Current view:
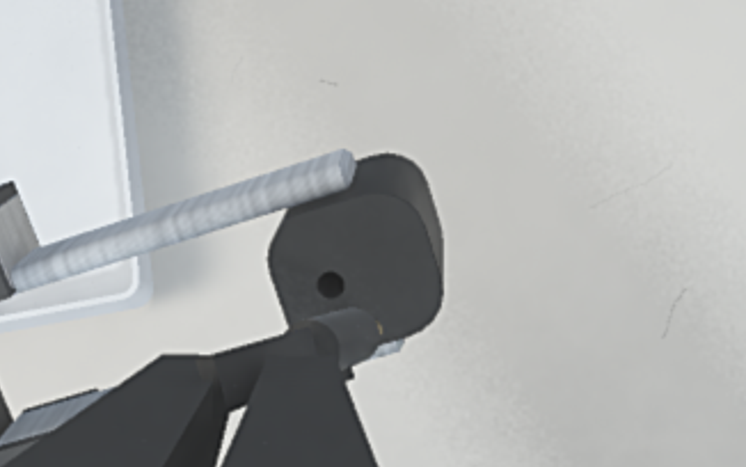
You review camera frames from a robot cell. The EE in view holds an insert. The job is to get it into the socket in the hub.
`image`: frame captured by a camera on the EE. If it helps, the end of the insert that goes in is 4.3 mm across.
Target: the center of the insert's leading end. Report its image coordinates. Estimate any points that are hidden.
(368, 330)
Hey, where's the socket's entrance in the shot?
(330, 285)
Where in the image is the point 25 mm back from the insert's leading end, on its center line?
(329, 344)
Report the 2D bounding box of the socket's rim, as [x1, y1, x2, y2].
[316, 271, 344, 298]
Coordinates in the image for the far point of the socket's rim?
(327, 298)
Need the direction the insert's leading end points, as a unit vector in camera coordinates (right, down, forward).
[0.28, -0.13, 0.95]
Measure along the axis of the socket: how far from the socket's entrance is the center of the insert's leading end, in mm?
12 mm
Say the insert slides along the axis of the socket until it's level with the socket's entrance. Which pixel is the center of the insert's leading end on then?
(372, 308)
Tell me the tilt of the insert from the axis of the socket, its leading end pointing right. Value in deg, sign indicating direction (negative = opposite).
+12
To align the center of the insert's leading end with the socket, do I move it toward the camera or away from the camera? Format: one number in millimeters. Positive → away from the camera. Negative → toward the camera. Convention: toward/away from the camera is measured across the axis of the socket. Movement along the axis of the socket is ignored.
-2
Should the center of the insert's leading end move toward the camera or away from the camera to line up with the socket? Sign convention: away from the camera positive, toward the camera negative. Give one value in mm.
-2
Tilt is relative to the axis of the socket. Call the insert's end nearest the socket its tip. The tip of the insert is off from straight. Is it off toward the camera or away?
away
